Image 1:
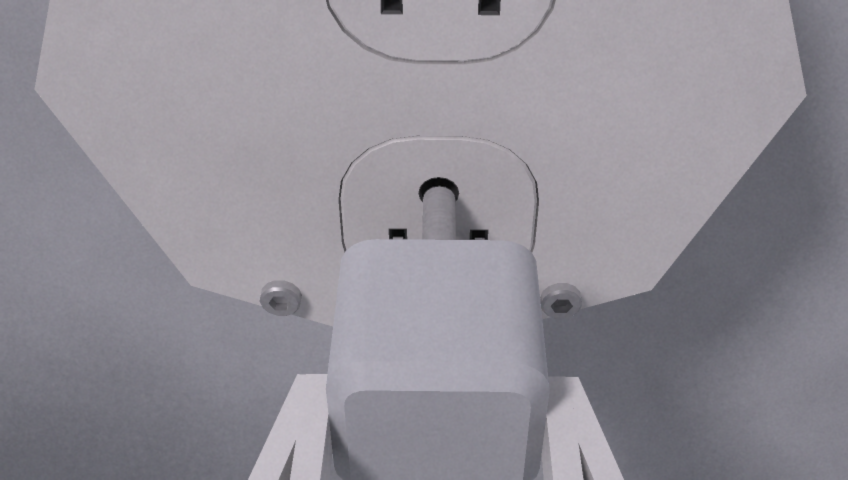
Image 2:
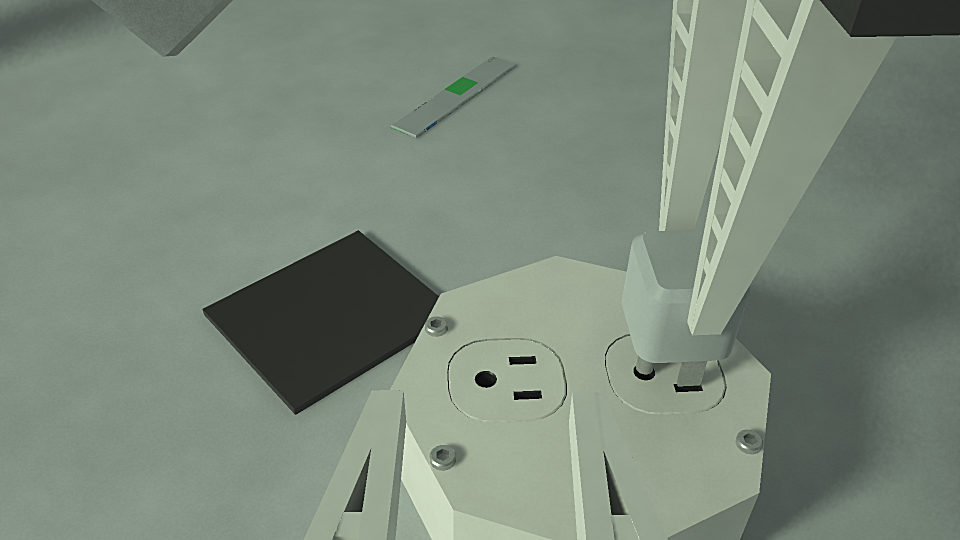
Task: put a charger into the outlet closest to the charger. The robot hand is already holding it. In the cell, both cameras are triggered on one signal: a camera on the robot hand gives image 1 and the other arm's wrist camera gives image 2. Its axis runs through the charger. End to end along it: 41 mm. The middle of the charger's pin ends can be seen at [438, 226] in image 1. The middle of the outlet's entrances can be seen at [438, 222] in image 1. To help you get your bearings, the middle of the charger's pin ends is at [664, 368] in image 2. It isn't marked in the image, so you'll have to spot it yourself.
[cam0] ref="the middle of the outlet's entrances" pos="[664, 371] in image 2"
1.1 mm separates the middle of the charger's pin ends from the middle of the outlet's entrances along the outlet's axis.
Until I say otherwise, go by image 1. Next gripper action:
It's lined up and straight, so push it straight in.
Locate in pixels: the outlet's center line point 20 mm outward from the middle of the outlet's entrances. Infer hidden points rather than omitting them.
[437, 315]
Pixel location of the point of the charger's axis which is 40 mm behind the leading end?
[437, 438]
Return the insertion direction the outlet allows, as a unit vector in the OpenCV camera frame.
[0.01, -0.66, 0.75]
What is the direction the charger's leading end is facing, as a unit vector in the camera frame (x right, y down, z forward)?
[0.01, -0.66, 0.75]
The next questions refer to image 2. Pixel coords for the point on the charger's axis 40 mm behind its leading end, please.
[690, 261]
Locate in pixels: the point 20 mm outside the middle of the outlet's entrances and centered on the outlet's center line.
[676, 321]
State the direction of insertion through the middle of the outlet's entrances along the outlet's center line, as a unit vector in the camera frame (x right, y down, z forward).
[-0.02, 0.75, 0.67]
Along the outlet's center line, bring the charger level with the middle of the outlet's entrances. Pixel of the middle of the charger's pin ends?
[664, 370]
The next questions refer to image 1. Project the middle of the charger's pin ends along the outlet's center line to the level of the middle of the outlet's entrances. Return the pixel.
[439, 221]
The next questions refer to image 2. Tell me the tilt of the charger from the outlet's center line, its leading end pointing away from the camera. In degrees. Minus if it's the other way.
0
